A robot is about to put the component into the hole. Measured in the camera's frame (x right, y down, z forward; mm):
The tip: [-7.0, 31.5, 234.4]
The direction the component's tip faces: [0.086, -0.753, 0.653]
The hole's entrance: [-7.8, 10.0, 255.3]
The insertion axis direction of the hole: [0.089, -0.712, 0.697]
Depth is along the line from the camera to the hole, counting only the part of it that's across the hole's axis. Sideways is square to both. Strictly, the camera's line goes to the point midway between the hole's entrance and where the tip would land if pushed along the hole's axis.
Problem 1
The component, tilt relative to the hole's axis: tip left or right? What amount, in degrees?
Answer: 1° left
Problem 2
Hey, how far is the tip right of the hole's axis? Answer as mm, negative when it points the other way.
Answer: +3.4
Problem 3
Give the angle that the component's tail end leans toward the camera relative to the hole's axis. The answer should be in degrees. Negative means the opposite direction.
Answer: -3
